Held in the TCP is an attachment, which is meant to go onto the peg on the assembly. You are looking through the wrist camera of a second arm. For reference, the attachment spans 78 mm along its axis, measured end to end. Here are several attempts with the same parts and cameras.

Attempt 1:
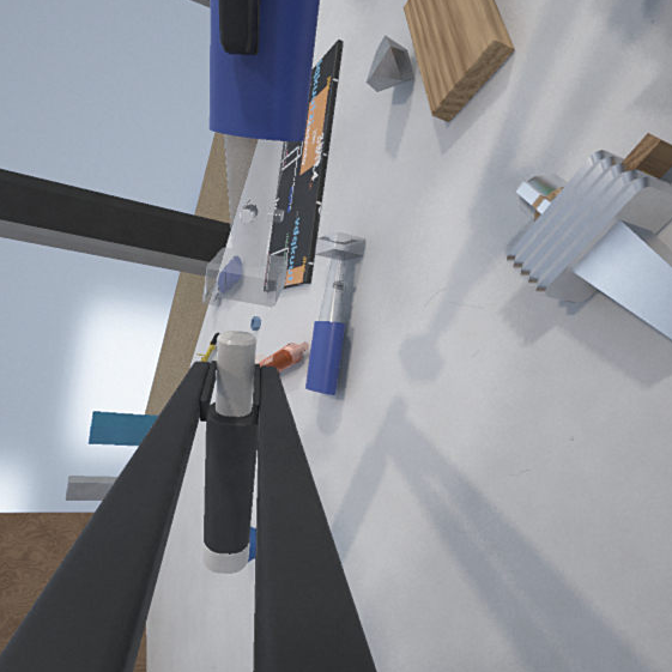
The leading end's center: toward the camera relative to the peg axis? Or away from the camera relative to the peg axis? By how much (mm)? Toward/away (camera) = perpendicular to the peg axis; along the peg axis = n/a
away, 1.3 mm
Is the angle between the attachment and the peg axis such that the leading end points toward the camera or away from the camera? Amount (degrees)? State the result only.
away, 7°
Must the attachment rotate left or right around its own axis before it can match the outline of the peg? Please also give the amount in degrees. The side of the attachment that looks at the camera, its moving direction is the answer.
right, 13°
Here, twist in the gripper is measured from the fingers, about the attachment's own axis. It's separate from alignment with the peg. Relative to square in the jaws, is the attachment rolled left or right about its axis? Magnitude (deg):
0°
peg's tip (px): (237, 335)
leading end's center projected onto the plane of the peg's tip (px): (244, 334)
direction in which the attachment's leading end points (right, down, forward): [-0.08, 0.83, 0.55]

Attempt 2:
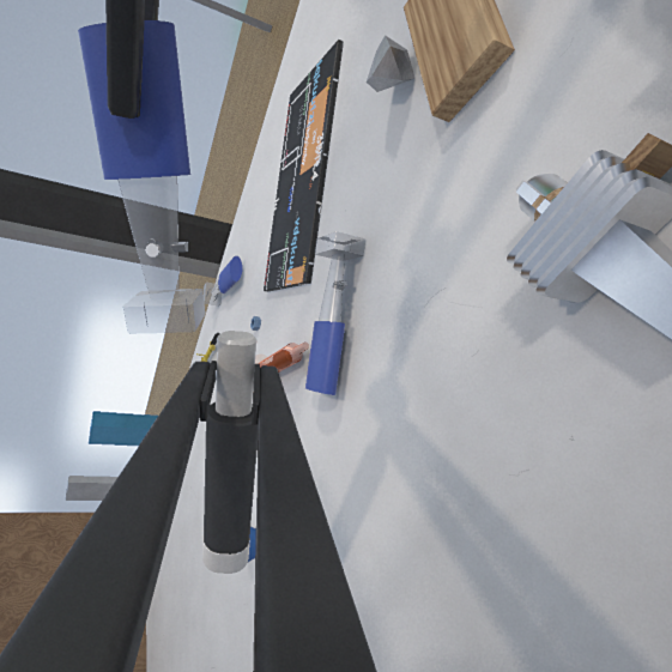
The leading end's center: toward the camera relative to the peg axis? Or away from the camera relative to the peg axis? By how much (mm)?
away, 3.7 mm
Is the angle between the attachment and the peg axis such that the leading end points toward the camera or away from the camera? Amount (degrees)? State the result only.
toward, 5°
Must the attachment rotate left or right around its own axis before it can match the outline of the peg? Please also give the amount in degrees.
right, 3°
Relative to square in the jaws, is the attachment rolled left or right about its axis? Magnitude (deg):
left, 8°
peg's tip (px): (237, 335)
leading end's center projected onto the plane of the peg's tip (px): (168, 329)
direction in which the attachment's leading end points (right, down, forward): [0.05, 0.93, 0.37]

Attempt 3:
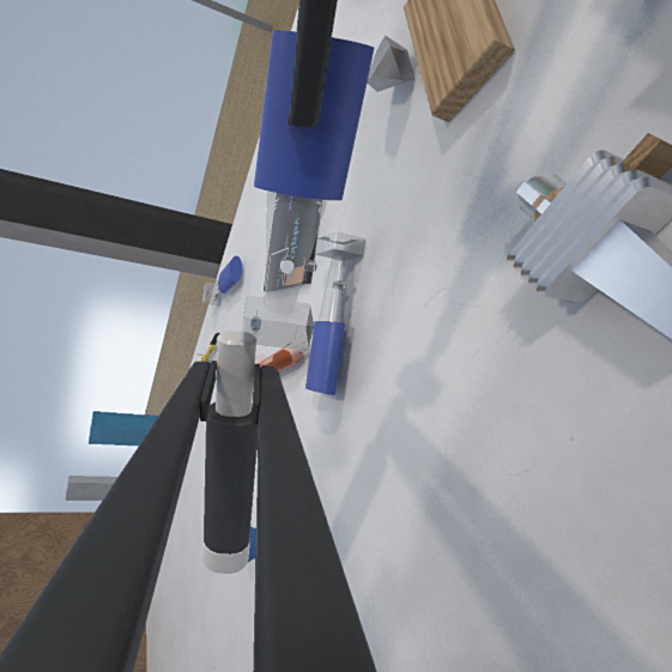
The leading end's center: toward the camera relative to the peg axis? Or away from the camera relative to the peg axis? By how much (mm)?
toward, 0.1 mm
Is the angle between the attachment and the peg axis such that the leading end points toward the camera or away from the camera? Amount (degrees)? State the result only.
away, 1°
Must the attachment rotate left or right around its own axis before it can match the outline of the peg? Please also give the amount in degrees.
right, 1°
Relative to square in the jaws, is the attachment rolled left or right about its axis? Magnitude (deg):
right, 1°
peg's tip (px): (237, 335)
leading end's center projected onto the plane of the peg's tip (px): (274, 338)
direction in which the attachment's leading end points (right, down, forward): [-0.14, 0.88, 0.45]

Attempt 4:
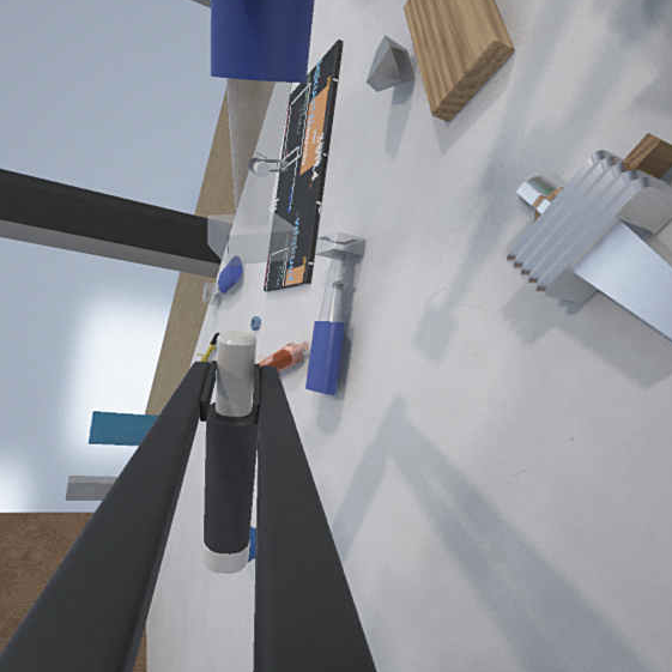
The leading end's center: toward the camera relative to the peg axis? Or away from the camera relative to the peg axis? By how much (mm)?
toward, 0.1 mm
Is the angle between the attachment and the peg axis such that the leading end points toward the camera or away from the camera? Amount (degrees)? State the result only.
away, 6°
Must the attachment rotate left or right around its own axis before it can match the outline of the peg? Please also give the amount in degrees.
left, 25°
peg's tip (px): (237, 335)
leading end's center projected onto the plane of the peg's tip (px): (245, 336)
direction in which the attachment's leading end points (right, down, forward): [-0.07, 0.85, 0.53]

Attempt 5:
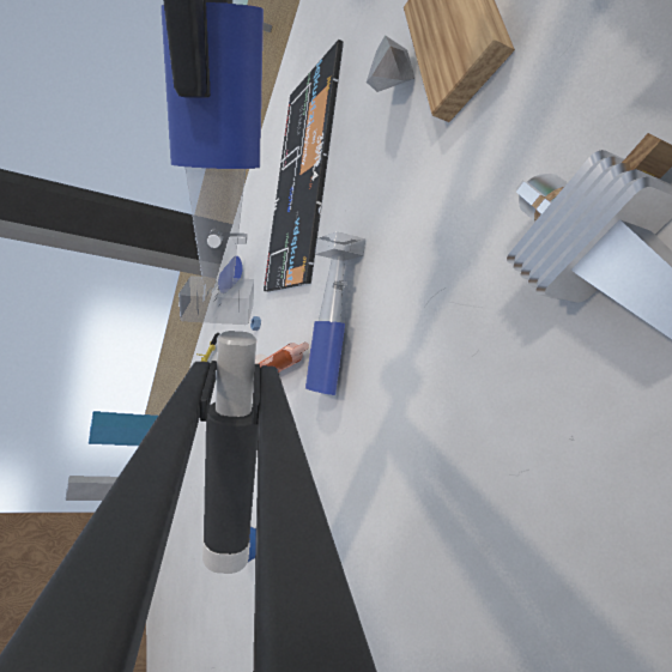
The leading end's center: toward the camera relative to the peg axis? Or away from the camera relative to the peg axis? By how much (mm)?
away, 3.7 mm
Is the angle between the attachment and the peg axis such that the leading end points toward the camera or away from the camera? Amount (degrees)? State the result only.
away, 1°
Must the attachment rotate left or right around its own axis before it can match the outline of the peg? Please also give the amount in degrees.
right, 4°
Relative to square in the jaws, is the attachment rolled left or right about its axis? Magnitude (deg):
right, 9°
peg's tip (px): (237, 335)
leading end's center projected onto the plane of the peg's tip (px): (217, 329)
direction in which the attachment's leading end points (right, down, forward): [-0.03, 0.89, 0.45]

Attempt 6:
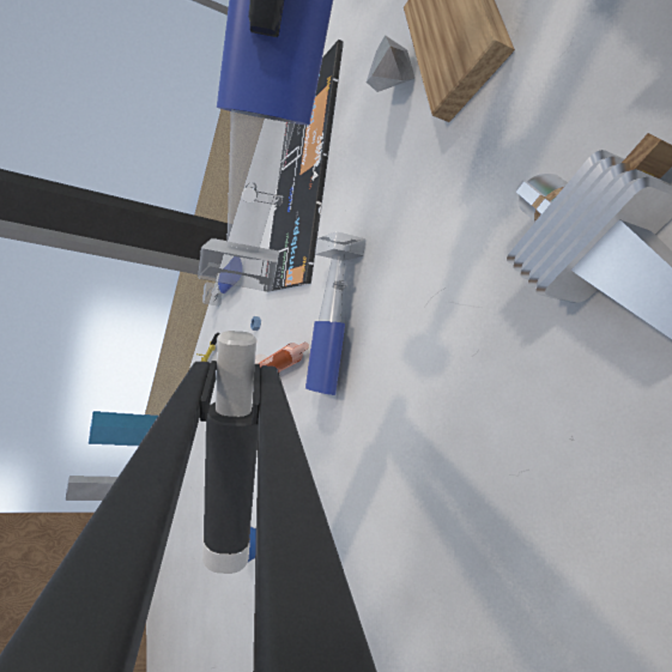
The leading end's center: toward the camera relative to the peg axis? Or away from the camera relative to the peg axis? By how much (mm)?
toward, 2.1 mm
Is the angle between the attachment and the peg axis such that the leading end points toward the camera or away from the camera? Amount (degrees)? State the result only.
toward, 4°
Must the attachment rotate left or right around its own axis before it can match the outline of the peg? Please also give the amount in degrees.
right, 4°
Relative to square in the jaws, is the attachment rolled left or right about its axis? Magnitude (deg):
0°
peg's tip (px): (237, 335)
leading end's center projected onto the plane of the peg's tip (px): (234, 338)
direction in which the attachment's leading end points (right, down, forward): [-0.17, 0.92, 0.36]

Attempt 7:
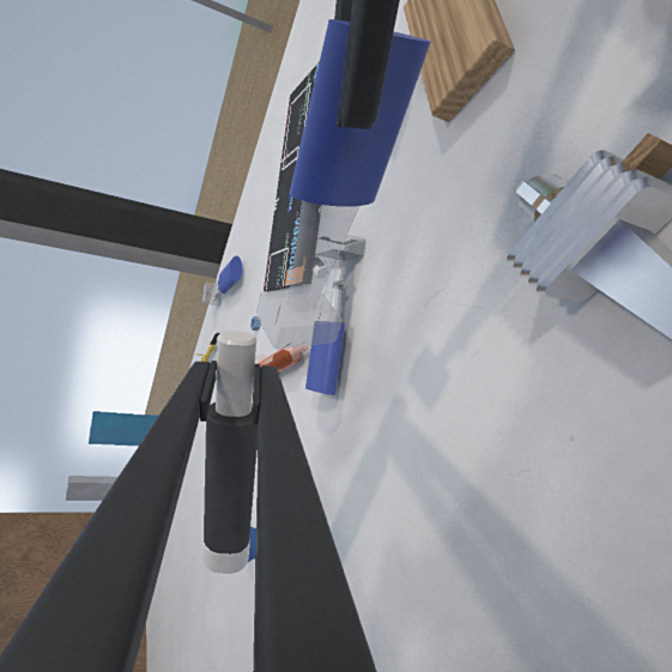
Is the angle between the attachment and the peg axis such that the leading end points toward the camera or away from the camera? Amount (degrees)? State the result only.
away, 13°
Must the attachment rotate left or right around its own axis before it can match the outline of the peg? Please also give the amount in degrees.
left, 24°
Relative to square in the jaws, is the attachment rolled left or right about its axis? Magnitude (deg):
right, 24°
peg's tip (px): (237, 335)
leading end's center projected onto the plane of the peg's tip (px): (293, 340)
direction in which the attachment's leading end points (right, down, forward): [-0.19, 0.76, 0.63]
